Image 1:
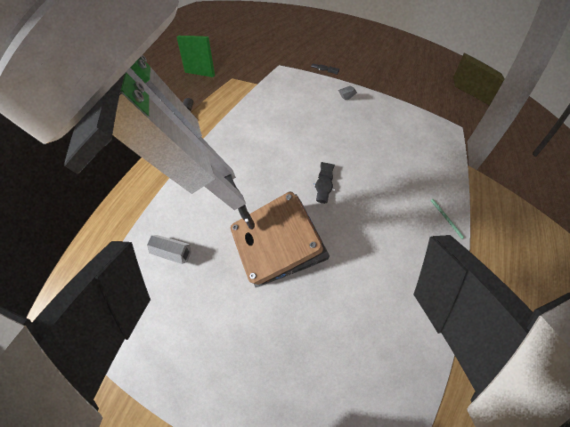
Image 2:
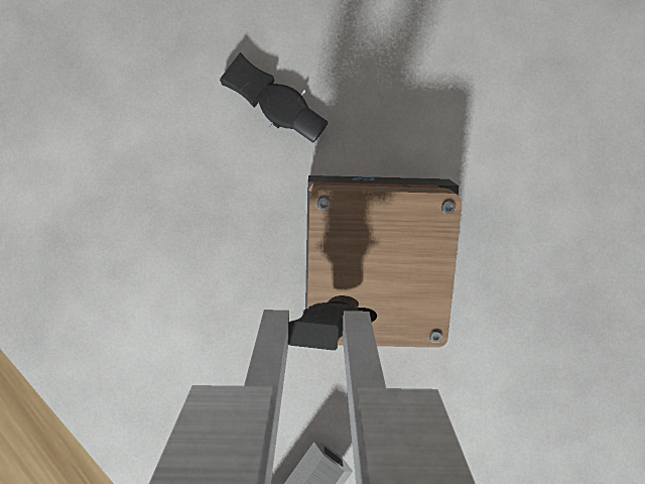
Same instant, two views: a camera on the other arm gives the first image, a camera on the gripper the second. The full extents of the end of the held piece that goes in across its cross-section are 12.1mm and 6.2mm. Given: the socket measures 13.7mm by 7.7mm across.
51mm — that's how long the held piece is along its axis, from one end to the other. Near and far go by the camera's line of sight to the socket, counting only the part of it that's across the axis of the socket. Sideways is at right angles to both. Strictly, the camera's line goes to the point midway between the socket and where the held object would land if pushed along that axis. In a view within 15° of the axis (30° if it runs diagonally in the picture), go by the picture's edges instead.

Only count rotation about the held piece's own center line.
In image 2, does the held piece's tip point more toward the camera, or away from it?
away
